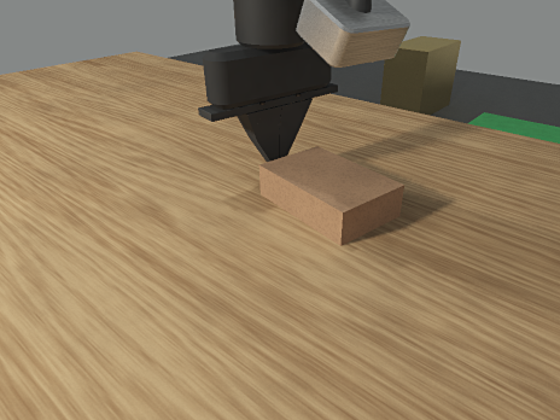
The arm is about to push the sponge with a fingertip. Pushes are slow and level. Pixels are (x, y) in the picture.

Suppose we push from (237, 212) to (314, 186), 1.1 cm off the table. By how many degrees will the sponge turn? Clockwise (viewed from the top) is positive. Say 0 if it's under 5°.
23
